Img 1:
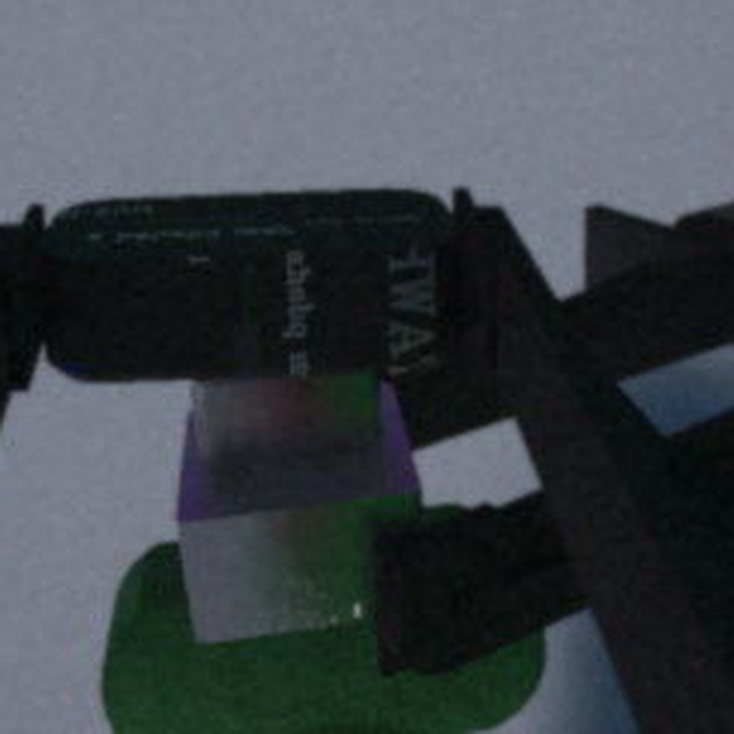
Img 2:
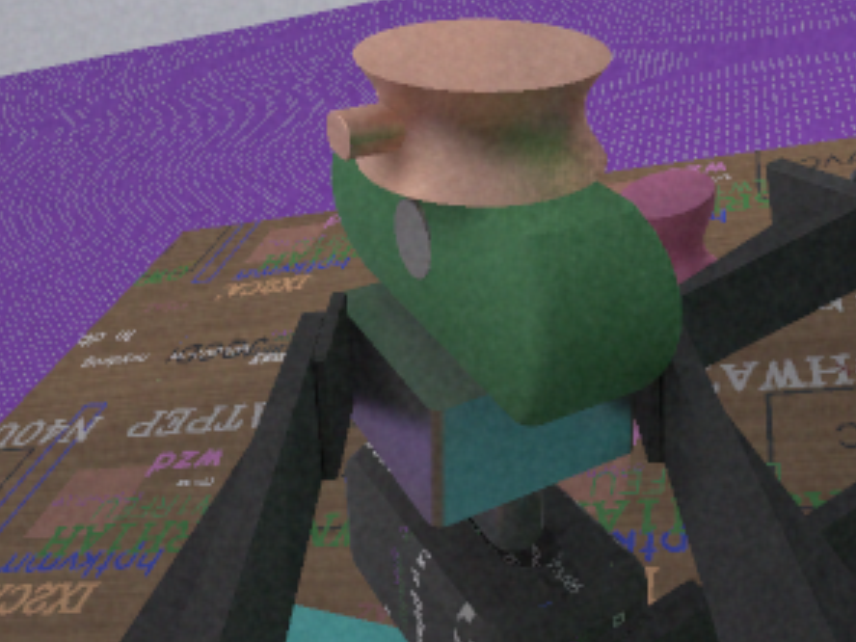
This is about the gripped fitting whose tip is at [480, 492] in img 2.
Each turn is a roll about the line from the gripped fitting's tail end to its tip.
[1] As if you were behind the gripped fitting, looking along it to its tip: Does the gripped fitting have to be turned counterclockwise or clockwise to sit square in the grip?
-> Clockwise

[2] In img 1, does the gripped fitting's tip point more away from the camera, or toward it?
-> Toward

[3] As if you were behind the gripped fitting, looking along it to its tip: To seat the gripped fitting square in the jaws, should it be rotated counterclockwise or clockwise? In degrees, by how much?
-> Clockwise, 28.5°
